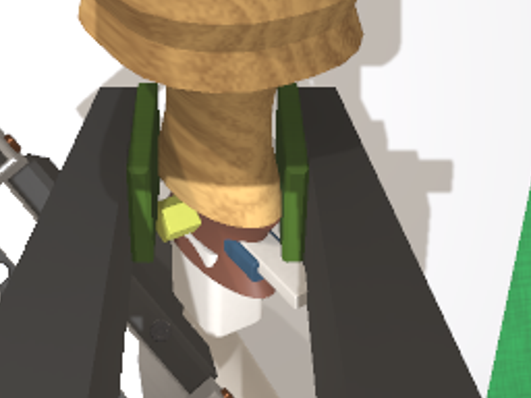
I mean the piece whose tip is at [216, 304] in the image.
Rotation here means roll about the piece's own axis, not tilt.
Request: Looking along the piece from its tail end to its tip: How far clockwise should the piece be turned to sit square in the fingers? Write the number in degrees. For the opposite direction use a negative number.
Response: 31
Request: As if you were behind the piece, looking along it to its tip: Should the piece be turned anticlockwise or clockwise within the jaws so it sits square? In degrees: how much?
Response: Clockwise, 31 deg
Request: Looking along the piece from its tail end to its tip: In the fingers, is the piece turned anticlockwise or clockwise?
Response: Anticlockwise
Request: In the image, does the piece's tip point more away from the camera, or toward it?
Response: Away
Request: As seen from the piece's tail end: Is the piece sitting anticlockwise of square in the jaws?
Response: Yes
